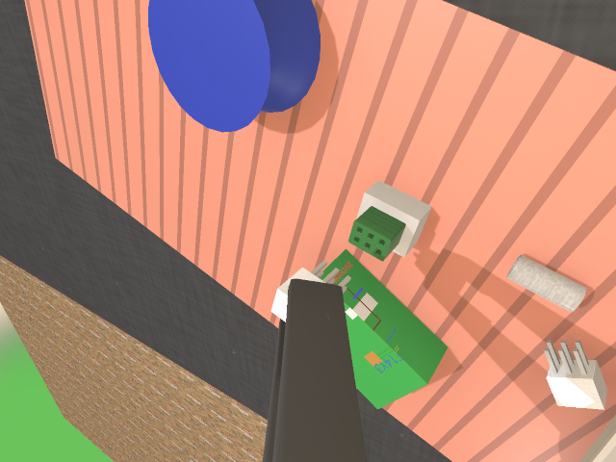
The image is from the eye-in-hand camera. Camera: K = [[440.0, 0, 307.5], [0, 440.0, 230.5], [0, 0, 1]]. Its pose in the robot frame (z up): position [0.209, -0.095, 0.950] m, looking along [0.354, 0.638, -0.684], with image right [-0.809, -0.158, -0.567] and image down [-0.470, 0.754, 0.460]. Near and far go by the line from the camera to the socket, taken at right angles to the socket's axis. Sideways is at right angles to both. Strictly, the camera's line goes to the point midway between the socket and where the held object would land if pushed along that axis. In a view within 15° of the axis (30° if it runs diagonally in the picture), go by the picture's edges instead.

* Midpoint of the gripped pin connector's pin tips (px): (335, 275)
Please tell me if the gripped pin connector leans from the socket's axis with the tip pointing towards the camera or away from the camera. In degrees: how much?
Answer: Away, 3.3°
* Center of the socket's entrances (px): (368, 241)
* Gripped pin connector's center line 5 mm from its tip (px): (327, 282)
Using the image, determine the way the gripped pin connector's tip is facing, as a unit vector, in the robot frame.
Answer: [0.00, 0.06, -1.00]
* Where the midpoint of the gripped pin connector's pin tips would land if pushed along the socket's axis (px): (367, 242)
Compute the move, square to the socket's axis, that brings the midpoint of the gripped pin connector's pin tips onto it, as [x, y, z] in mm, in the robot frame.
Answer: [-0.3, -0.9, 0.0]
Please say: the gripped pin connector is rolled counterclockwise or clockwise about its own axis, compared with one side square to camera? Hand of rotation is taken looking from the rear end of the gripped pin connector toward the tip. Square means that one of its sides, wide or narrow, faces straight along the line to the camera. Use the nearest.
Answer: Counterclockwise
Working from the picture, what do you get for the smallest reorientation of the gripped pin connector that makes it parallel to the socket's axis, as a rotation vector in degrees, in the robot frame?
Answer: [-3, 0, 0]
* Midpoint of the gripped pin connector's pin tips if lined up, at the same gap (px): (336, 273)
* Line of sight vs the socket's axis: 41.9°
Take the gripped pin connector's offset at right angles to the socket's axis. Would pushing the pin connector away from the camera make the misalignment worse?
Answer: Yes
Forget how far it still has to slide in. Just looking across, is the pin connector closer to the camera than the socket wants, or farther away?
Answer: farther away
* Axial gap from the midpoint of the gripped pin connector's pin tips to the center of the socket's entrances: 24.5 mm
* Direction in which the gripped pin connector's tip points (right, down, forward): [0.55, -0.41, 0.72]
